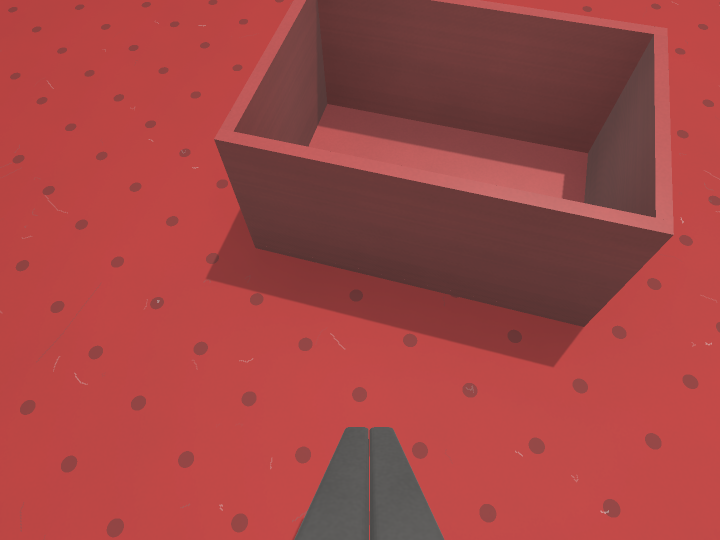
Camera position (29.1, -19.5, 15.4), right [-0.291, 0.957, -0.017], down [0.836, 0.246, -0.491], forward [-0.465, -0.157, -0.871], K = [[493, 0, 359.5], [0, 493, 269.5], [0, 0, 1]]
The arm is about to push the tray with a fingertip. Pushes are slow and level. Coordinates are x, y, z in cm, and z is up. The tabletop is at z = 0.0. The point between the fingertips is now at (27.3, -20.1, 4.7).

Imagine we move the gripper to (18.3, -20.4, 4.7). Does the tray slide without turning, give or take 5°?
Yes.
